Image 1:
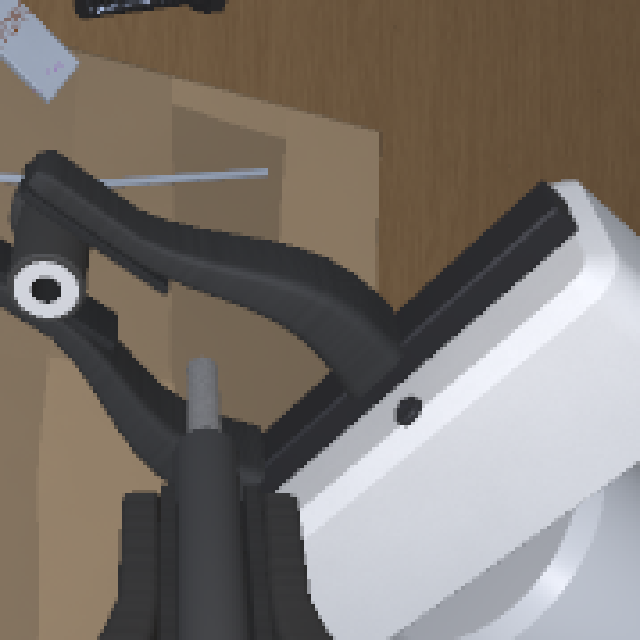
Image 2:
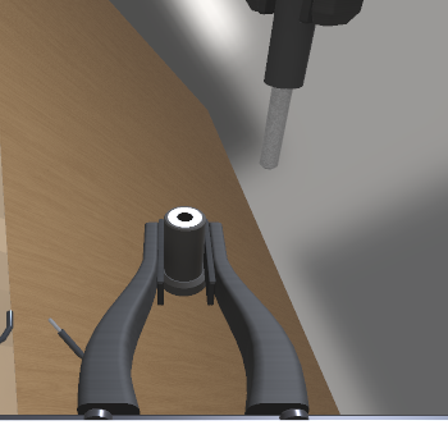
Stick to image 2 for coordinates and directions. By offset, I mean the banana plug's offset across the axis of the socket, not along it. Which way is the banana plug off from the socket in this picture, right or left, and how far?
Right, 18.9 mm

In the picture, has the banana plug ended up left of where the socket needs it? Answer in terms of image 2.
No

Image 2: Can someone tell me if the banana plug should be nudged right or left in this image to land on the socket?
It should be nudged left.

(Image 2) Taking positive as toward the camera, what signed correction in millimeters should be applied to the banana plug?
-12.5 mm

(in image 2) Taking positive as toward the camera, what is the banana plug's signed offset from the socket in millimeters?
+12.5 mm
